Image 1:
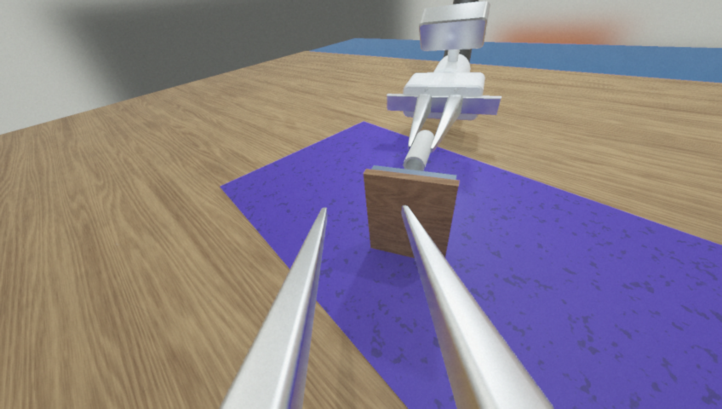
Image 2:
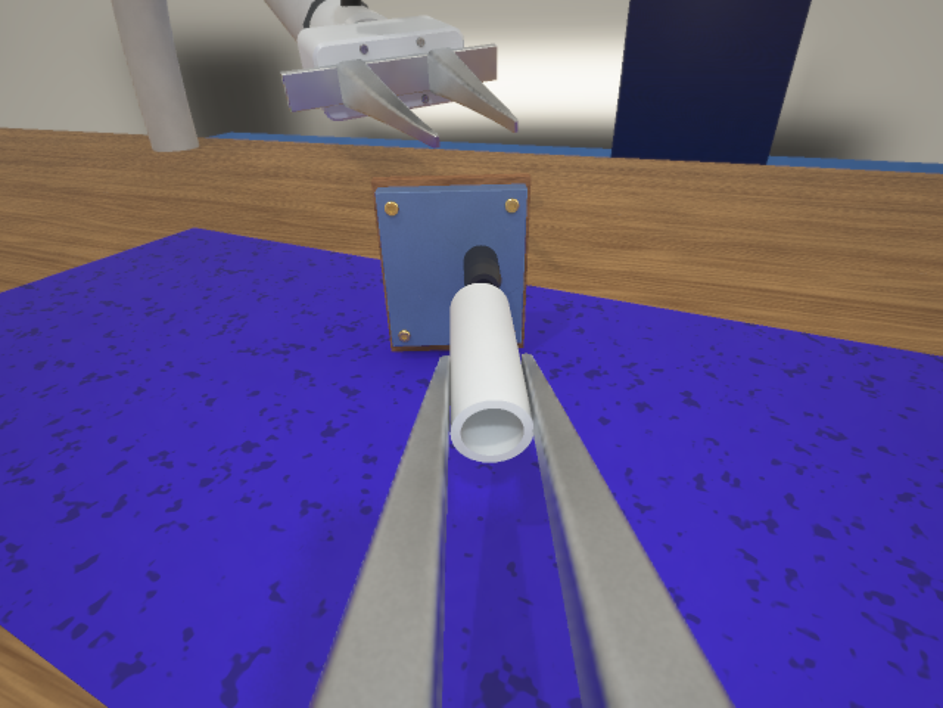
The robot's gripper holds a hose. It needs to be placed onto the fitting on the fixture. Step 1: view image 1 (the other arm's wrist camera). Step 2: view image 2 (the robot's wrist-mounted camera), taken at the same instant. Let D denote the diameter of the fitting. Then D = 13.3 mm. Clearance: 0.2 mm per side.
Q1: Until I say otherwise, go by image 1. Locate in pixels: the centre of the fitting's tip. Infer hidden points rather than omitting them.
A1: (405, 180)

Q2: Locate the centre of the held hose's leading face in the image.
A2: (413, 166)

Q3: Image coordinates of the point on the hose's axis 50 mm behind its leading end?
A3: (424, 141)

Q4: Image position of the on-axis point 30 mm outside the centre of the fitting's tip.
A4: (413, 161)

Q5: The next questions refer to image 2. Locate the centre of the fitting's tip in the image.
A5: (483, 287)

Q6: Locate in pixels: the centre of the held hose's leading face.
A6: (479, 309)

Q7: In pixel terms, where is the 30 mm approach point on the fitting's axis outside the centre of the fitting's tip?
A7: (488, 330)

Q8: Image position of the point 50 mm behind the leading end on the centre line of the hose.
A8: (490, 417)

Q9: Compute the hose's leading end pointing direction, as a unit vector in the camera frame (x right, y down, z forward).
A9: [-0.04, -0.56, 0.83]

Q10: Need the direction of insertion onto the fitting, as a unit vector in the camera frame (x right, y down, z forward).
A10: [-0.03, -0.52, 0.85]

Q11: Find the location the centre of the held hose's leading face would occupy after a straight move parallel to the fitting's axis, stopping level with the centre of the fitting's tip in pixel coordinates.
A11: (477, 282)

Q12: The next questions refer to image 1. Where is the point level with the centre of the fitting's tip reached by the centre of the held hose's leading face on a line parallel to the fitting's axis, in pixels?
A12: (408, 179)

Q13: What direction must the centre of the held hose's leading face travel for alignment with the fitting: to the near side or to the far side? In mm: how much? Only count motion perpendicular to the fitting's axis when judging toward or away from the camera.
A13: far side, 2.5 mm

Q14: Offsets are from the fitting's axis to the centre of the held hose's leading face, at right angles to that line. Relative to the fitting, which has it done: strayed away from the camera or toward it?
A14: toward

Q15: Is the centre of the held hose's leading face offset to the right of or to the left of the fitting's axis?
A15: right

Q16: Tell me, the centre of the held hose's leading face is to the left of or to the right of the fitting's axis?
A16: right

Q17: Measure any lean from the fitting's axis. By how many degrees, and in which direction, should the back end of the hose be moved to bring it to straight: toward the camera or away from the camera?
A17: 2.4°, toward the camera

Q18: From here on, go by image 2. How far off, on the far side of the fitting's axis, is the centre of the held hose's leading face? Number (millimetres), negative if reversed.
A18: -2.1
